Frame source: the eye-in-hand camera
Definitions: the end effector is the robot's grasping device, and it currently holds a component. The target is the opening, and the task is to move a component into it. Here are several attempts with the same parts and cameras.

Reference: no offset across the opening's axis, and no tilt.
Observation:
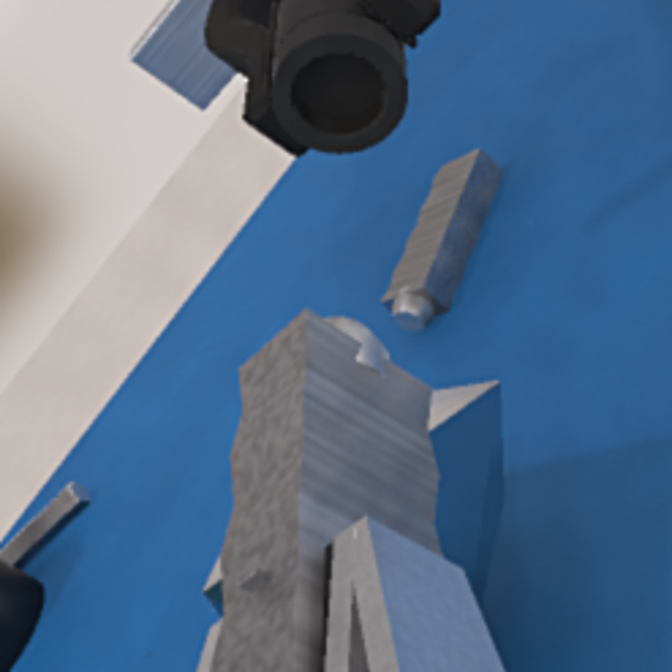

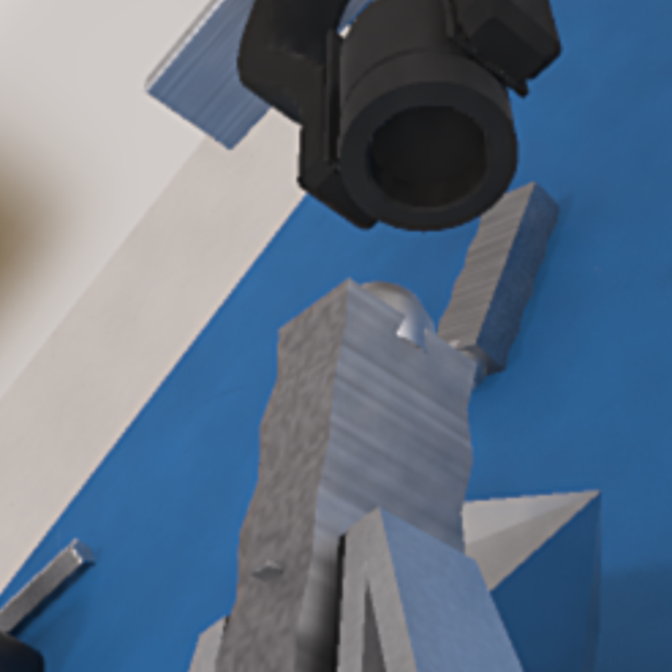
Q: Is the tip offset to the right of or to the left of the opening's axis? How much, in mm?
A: 6 mm left
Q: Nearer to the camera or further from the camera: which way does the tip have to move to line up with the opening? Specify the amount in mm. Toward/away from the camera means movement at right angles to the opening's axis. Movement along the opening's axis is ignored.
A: 9 mm nearer
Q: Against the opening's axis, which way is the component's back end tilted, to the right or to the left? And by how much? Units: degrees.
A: 7° left
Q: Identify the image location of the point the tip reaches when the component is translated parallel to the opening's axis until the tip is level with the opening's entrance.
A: (379, 227)

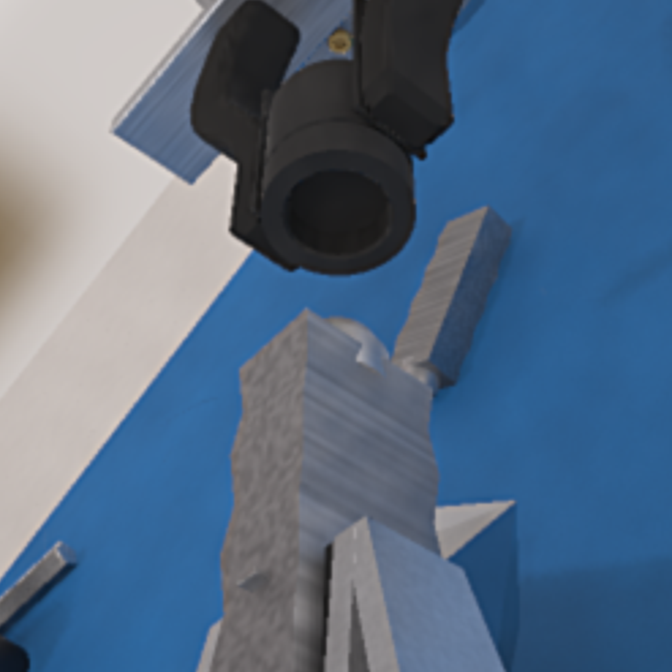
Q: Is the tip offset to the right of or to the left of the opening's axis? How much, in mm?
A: 0 mm
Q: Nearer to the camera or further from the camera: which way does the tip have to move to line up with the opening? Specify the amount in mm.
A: 0 mm
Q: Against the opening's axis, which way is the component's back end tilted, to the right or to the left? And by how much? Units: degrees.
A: 0°
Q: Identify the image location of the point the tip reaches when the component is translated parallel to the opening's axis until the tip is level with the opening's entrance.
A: (338, 213)

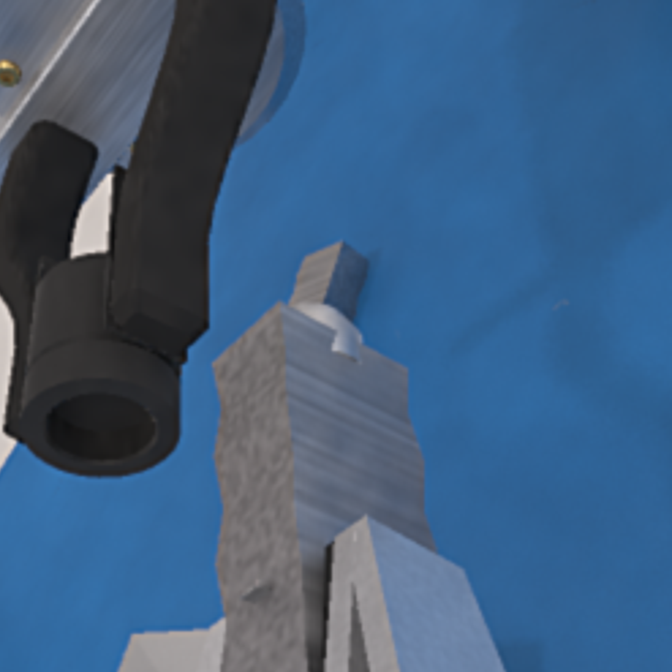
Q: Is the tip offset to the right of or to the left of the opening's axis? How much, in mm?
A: 25 mm right
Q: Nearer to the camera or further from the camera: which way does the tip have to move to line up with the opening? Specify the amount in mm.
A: 23 mm further
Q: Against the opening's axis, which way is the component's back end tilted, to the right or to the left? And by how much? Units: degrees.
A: 0°
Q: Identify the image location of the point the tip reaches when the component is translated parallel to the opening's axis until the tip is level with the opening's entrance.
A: (305, 301)

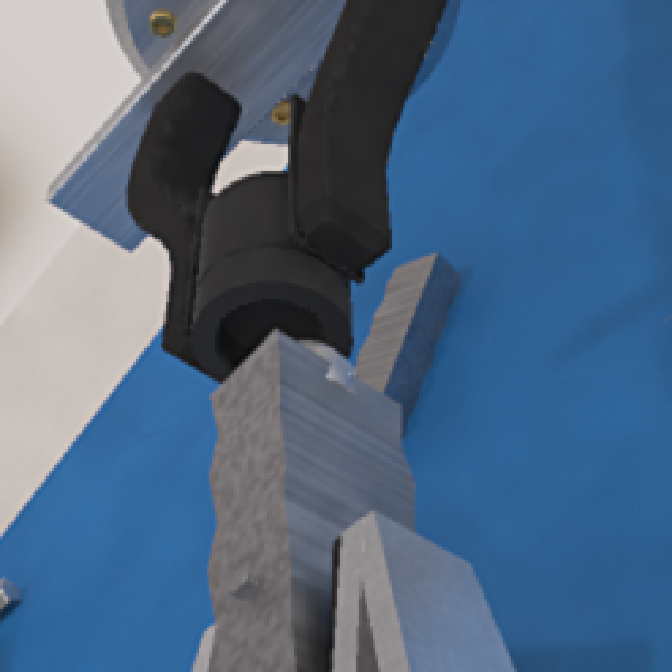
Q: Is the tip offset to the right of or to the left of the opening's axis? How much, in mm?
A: 4 mm right
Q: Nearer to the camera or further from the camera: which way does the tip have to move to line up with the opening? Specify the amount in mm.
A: 6 mm further
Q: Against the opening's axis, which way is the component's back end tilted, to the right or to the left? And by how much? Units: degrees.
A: 3° right
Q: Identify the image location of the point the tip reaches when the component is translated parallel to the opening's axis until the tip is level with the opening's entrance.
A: (305, 310)

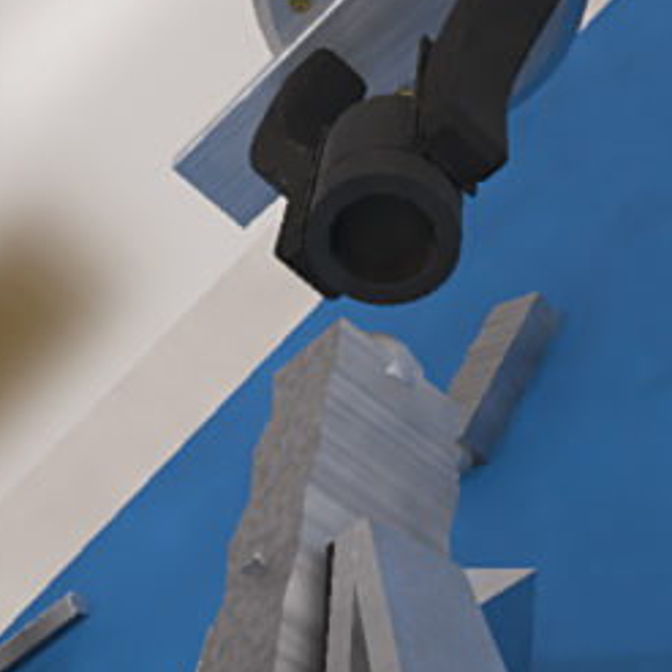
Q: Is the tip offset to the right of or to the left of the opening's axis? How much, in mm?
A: 1 mm right
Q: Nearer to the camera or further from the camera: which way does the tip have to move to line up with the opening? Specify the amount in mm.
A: 2 mm nearer
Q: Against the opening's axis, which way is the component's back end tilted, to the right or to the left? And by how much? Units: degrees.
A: 1° left
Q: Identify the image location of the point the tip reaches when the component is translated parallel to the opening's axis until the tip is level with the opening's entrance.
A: (388, 252)

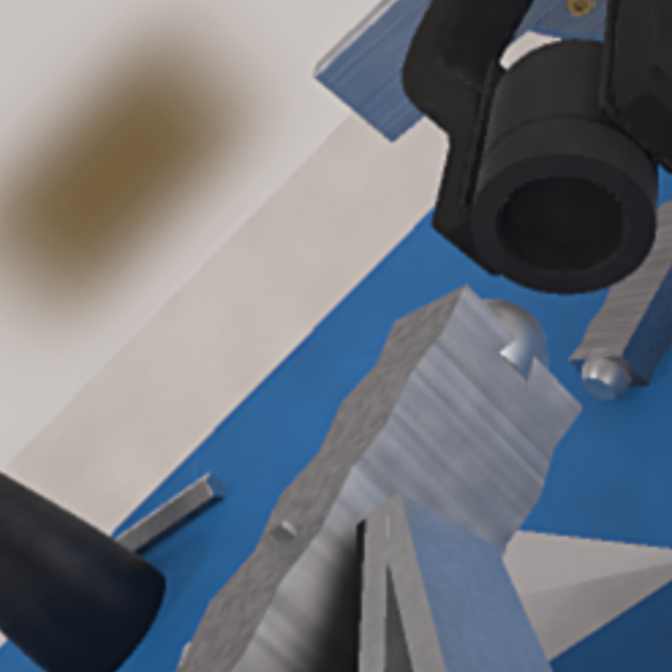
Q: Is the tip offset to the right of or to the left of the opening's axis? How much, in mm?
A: 5 mm left
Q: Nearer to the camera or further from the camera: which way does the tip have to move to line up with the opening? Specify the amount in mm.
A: 5 mm nearer
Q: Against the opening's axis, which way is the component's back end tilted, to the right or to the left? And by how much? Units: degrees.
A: 15° left
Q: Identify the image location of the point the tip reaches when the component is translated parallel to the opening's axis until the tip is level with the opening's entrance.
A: (517, 254)

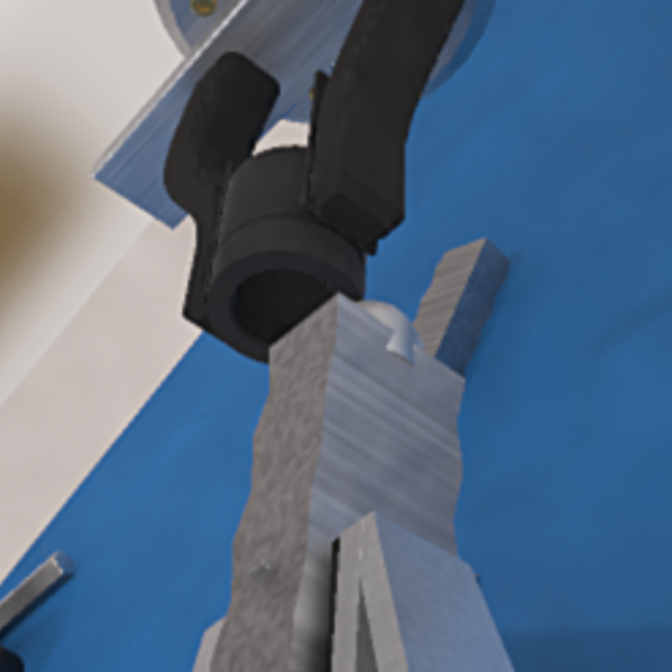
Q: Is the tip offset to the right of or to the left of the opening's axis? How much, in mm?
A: 11 mm right
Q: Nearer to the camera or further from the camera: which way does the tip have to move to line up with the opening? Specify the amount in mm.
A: 12 mm further
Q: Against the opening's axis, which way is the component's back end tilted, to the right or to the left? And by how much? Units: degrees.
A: 3° left
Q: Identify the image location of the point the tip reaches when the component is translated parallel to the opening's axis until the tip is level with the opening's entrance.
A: (374, 245)
